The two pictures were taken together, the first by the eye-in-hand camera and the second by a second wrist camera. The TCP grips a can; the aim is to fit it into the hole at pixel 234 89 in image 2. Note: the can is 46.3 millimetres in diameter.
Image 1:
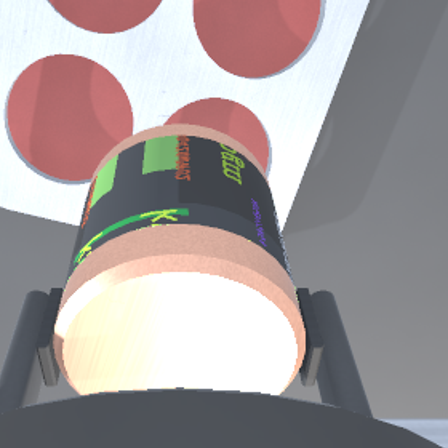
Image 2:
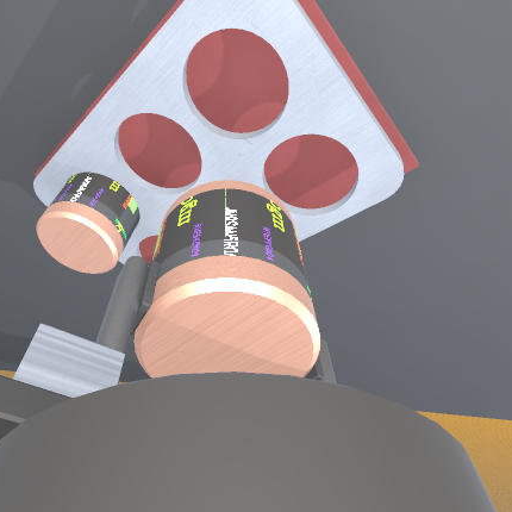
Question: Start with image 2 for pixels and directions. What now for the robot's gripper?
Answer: Swing the can's back end 8° to the left and 13° away from the viewer, pivoting on its leading end. Shift the can 17.2 mm to the left and 11.5 mm toward the viewer. Then guide it straight in.
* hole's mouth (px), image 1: (212, 160)
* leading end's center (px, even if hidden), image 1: (179, 206)
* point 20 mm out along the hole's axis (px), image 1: (220, 174)
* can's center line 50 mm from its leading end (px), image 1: (179, 352)
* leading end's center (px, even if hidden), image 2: (227, 240)
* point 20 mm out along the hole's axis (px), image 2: (225, 110)
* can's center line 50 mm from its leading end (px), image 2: (227, 349)
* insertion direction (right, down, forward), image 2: [0.20, -0.75, 0.63]
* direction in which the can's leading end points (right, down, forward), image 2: [0.00, -0.64, 0.77]
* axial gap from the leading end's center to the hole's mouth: 78.3 mm
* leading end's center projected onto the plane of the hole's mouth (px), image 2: (261, 126)
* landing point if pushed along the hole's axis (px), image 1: (162, 143)
